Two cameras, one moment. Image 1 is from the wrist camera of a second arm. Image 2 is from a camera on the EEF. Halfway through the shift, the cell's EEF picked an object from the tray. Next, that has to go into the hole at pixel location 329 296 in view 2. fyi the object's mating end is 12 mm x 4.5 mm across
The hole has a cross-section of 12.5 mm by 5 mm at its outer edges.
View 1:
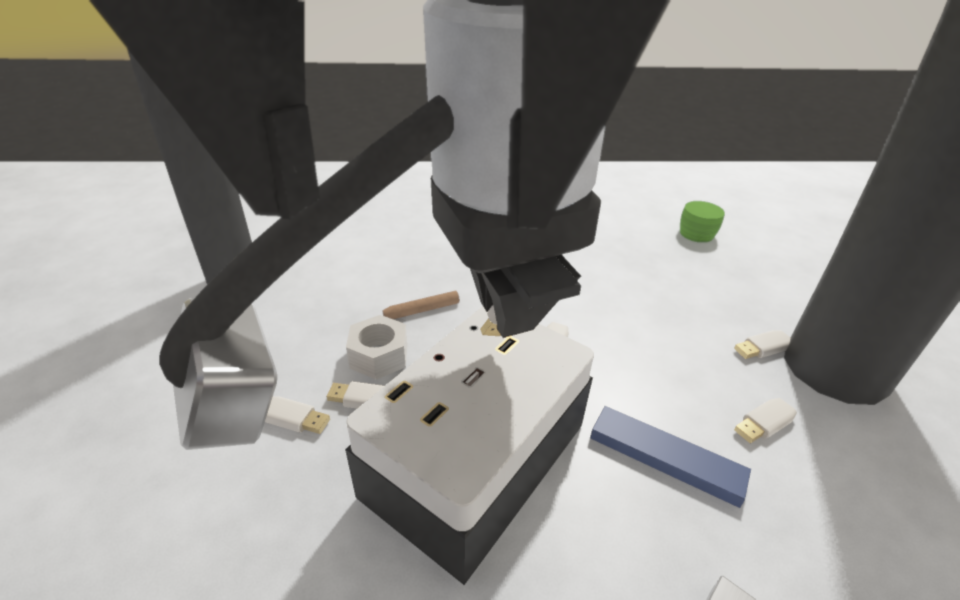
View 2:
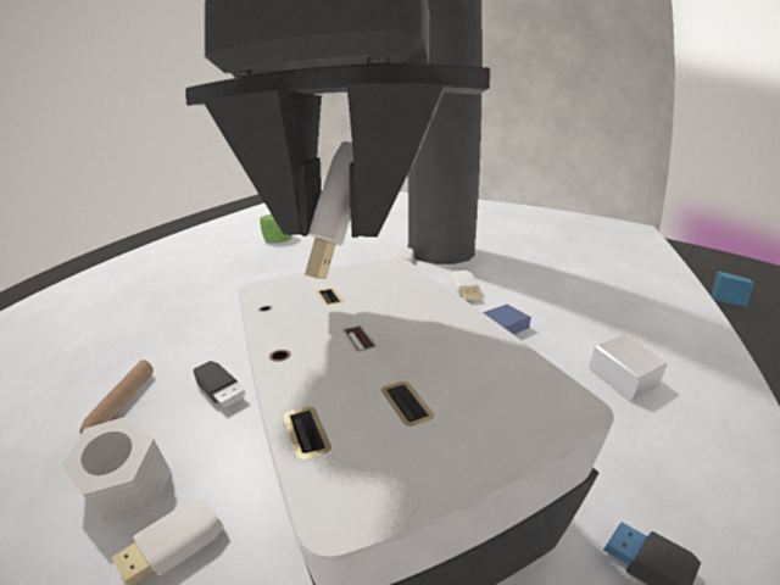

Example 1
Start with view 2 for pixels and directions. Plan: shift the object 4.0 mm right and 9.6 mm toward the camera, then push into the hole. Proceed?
Not yet. That move goes the wrong way. Tilt the object's top 21° left and 18° toward the camera, pivoting on its tip. Turn it 32° counterclockwise, as seen from its top. Move the object 4.0 mm right and 9.6 mm away from the camera. Then slide it straight in.
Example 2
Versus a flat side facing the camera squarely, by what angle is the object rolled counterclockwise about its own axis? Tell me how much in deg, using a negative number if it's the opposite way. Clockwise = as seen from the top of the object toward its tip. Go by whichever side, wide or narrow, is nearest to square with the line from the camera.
-15
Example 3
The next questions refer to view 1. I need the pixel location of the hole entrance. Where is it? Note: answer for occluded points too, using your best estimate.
[507, 345]
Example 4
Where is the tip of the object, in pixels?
[490, 332]
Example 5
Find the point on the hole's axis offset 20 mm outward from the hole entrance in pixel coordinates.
[509, 317]
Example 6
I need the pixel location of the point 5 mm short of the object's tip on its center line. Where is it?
[494, 327]
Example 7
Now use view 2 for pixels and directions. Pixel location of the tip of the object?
[315, 277]
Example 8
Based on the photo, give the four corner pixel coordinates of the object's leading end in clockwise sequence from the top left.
[303, 275], [314, 275], [326, 279], [317, 279]
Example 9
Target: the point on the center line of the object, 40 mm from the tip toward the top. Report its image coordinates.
[351, 158]
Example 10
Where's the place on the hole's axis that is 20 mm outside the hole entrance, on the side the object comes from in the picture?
[325, 242]
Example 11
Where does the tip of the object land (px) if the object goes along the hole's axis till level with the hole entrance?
[318, 309]
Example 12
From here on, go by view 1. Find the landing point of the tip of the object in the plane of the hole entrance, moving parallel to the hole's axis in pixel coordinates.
[489, 348]
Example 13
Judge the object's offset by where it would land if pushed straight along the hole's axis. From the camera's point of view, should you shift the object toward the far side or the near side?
The far side
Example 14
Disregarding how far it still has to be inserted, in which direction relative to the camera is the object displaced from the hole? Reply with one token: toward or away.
toward
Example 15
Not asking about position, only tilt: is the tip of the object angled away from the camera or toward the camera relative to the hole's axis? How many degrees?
away, 3°
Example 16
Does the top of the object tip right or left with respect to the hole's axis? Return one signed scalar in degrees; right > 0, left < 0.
27
